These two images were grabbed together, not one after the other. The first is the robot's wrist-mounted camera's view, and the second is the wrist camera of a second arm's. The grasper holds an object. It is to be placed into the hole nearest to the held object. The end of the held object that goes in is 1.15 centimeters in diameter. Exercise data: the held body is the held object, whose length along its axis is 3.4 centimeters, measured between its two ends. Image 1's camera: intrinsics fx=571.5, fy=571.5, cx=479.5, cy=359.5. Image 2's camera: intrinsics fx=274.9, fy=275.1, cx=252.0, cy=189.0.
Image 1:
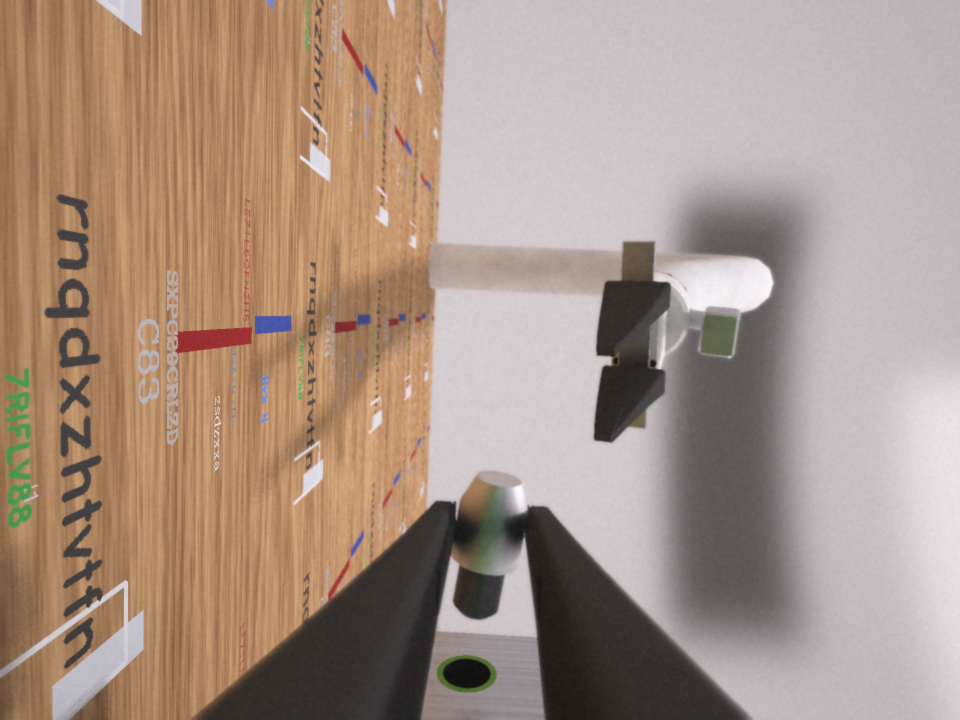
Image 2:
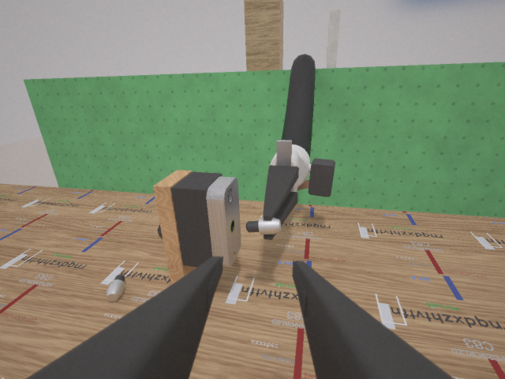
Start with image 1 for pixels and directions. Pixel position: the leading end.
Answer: [474, 610]

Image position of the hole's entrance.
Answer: [466, 673]

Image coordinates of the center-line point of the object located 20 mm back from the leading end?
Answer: [488, 534]

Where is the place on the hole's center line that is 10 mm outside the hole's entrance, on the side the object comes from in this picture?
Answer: [468, 634]

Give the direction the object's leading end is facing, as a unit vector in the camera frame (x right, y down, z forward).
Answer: [-0.18, 0.98, 0.12]

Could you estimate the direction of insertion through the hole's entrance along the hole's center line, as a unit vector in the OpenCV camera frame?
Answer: [-0.05, 1.00, 0.07]

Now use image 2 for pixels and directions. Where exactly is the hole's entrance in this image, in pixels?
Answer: [232, 226]

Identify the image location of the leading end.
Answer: [247, 226]

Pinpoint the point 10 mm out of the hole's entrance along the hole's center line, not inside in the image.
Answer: [241, 227]

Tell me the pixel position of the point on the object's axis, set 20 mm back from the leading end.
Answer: [266, 226]

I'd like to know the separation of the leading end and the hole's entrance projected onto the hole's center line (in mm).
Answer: 15.8

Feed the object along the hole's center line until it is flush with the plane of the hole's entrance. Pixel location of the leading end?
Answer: [232, 225]

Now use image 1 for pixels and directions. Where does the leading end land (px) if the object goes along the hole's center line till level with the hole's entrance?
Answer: [471, 671]

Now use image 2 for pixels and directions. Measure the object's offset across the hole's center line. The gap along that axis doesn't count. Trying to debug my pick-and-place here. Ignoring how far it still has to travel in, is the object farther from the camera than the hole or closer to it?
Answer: Closer

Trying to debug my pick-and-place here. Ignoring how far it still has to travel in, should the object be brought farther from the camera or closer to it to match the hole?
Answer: Farther

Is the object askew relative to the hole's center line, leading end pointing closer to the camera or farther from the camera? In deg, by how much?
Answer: 1° farther

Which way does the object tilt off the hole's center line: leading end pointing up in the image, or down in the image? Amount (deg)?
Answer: 8° down

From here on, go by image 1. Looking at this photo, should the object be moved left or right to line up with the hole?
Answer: It should be moved left.

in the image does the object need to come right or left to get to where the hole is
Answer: left
